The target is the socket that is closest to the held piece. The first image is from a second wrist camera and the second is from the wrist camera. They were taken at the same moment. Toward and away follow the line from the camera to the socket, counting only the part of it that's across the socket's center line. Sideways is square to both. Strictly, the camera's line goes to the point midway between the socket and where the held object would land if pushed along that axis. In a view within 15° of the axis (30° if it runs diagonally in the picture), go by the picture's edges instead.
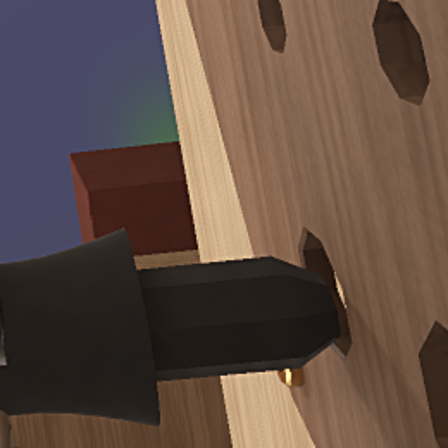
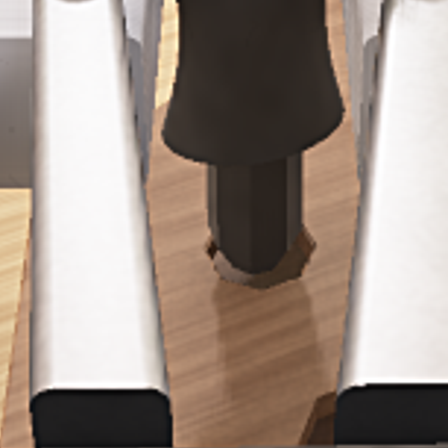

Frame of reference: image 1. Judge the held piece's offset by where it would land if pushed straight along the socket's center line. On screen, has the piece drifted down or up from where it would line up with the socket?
Down

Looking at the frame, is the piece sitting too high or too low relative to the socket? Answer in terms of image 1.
Too low

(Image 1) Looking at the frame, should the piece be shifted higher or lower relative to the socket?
Higher
